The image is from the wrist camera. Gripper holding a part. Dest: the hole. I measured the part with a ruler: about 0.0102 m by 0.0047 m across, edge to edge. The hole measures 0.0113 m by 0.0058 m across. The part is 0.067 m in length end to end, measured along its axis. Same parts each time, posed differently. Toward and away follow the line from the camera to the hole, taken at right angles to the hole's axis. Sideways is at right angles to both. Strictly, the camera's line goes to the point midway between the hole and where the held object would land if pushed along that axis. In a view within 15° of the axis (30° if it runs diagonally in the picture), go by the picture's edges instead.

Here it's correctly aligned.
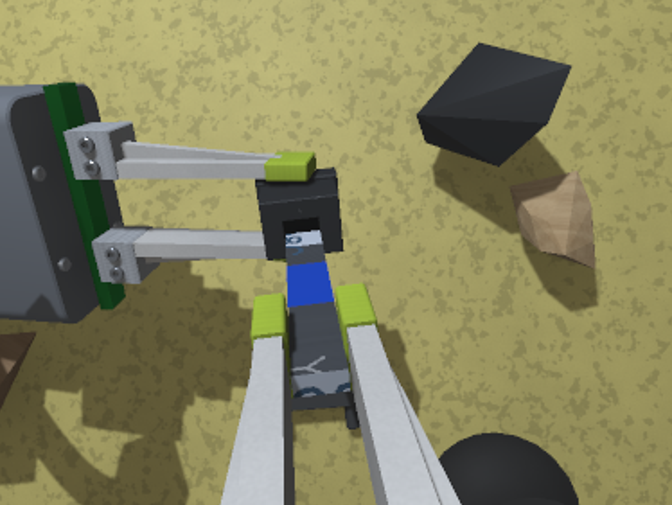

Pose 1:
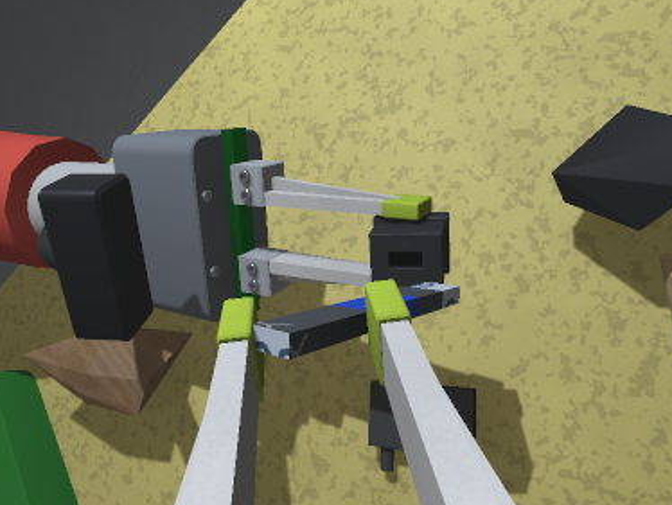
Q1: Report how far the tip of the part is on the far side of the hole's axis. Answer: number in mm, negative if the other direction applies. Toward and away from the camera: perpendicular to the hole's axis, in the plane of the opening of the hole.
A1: -4

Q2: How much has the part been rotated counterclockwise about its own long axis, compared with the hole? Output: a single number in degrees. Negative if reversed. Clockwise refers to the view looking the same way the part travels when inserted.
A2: 0.0

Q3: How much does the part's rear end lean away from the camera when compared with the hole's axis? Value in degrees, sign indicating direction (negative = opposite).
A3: -5.0
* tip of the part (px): (442, 292)
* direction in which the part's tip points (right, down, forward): [0.66, -0.07, 0.75]

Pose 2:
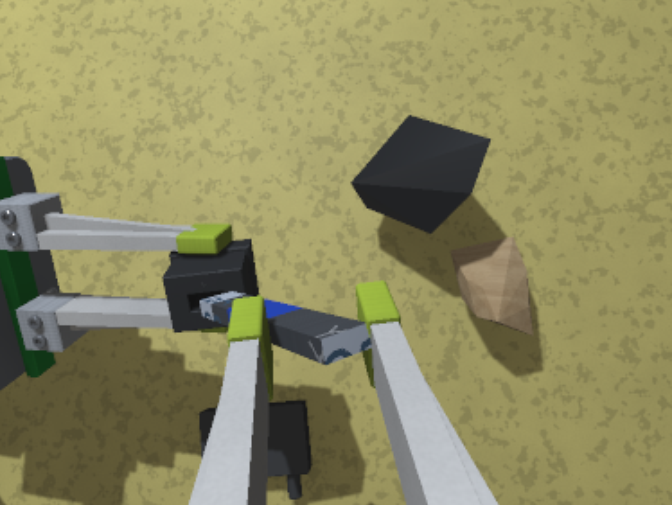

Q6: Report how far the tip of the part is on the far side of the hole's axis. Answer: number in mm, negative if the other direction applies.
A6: -6

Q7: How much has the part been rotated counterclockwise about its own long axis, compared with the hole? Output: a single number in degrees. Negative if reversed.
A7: 0.3

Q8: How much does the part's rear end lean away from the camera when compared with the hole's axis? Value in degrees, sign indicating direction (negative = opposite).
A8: -24.8
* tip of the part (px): (217, 303)
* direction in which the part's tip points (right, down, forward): [-0.51, -0.02, 0.86]

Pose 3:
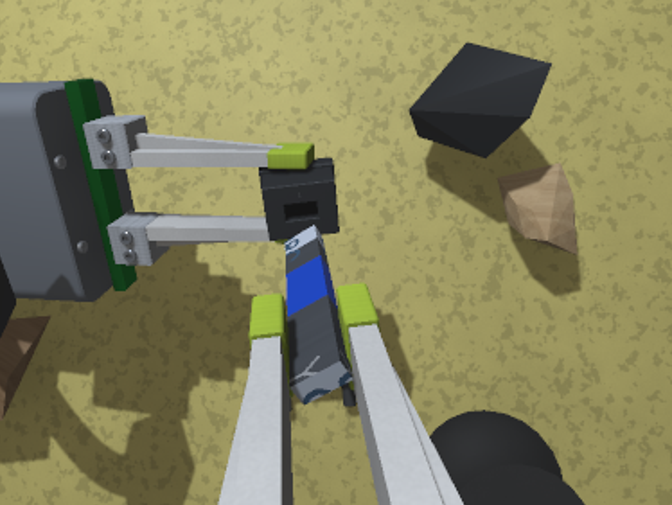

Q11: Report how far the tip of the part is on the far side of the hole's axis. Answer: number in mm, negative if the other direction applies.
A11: 0

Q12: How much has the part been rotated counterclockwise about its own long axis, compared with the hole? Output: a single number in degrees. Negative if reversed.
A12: 25.0

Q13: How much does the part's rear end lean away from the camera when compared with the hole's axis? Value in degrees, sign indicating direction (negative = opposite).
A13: 0.0
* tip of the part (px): (303, 239)
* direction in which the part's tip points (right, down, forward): [-0.07, -0.40, 0.91]

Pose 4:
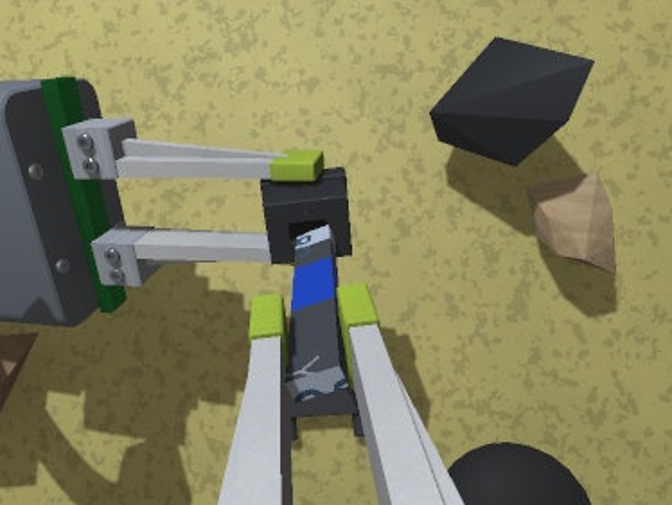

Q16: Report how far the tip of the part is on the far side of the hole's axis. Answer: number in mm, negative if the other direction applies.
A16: 2

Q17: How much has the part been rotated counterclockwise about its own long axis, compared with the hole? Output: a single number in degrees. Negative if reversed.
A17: 15.6

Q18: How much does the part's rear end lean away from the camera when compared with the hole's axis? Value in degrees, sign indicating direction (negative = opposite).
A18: 0.2
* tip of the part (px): (315, 237)
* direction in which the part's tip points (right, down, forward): [0.00, -0.41, 0.91]

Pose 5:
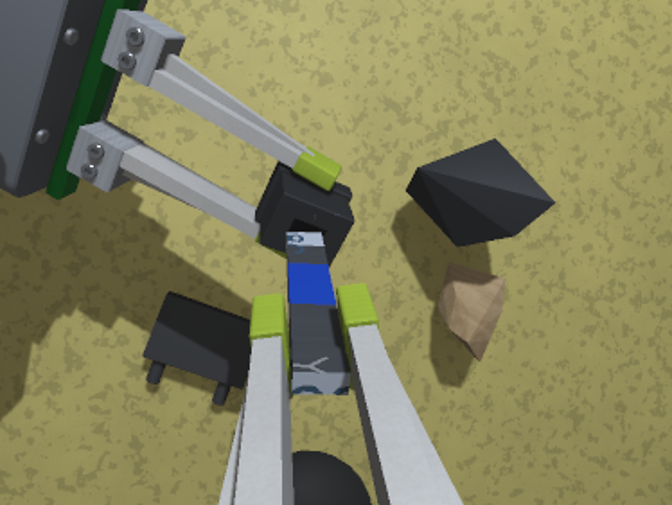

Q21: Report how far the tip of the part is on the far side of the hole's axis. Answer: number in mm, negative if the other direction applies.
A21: -4

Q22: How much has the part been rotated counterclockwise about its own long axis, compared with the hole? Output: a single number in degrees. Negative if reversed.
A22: 20.3

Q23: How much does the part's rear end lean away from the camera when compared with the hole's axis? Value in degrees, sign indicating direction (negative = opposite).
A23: -5.8
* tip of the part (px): (303, 239)
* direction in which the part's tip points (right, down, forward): [-0.07, -0.40, 0.91]

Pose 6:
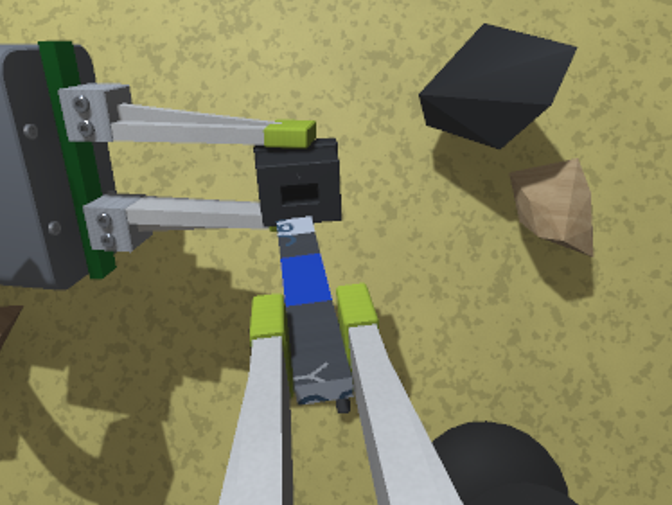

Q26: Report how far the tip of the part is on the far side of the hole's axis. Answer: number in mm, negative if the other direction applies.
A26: 6

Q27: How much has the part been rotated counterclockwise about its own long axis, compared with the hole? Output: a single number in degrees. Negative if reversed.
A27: 2.1

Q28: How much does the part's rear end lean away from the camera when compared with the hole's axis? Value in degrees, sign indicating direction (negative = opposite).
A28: 5.7
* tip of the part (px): (294, 225)
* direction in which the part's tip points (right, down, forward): [-0.12, -0.48, 0.87]

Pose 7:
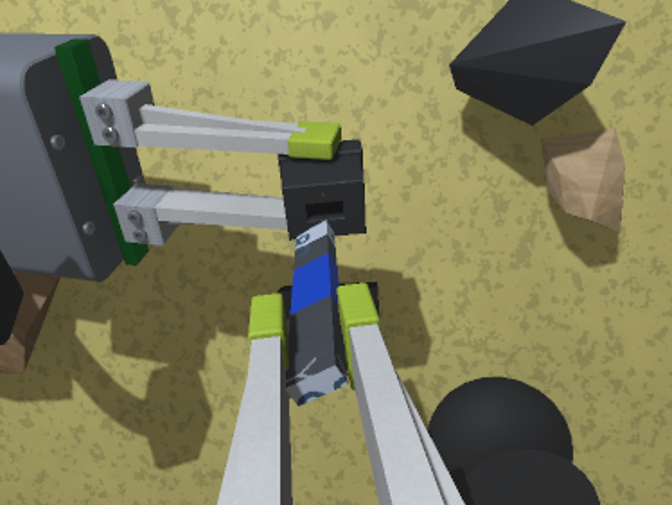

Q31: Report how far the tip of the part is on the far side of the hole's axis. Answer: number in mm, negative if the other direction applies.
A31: 2

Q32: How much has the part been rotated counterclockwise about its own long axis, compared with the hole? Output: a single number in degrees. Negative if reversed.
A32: 24.5

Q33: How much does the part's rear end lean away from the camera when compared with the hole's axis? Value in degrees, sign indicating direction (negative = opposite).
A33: -10.0
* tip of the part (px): (315, 234)
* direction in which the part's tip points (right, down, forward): [0.00, -0.43, 0.90]
